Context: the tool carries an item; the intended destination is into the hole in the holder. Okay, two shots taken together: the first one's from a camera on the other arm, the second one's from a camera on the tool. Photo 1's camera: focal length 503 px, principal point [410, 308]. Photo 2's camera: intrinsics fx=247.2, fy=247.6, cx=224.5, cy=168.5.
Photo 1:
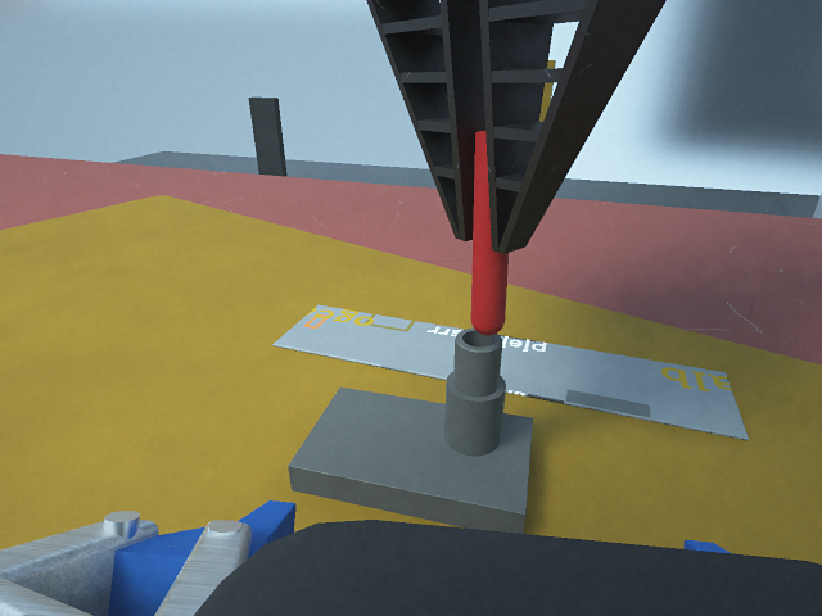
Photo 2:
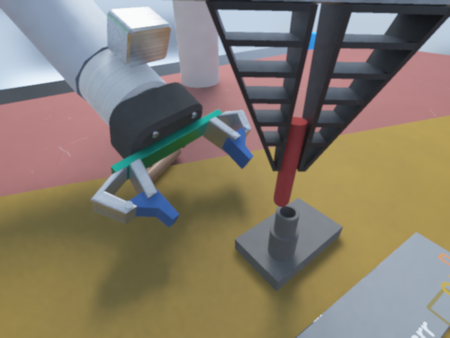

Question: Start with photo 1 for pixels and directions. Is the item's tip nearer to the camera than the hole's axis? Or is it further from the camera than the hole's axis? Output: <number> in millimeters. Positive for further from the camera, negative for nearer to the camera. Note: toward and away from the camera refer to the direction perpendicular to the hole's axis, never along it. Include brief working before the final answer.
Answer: Photo 1: tip at [487, 333], hole at [478, 338]
Photo 2: tip at [280, 204], hole at [287, 212]
Let g be the gap along the axis, d the offset away from photo 1's camera, and s the offset to the right in photo 1
s ≈ 2.1 mm
In photo 1 it looks 1.5 mm out along the axis: 0.86 g + 0.5 d = 1.5
In photo 2 it looks -4.6 mm across the axis (right is positive): 0.88 d - 0.48 s = -4.6
Solving: g = 4.1 mm, d = -4.1 mm
So: -4.1
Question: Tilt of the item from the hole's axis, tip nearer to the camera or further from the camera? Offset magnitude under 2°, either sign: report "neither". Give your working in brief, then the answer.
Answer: Tip at [487, 333]
20 mm back along its center line: [490, 260]
If it were straight, that would be at [492, 261]
The difference has a component of 0.7 px further from the camera
At about 1.52 px/mm, that's 0.7 / 1.52 = 0.5 mm
Its back end leans asin(0.5 / 20) = 1° that way, so its tip points nearer to the camera
So: neither
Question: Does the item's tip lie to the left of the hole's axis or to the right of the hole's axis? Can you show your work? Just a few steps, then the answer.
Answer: Tip at [487, 333], hole at [478, 338]
Gap along the axis ≈ 4.2 mm
Pushed straight in, it lands at [486, 347]
Its miss has a component of 7.9 px to the right
Scale that way ≈ 3.8 px/mm
Offset = 7.9 / 3.8 = 2.1 mm
So: right
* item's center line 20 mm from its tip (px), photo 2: [286, 175]
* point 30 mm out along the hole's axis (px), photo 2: [295, 167]
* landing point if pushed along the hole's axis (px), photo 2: [279, 210]
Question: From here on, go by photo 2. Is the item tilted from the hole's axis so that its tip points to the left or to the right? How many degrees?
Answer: 2° left
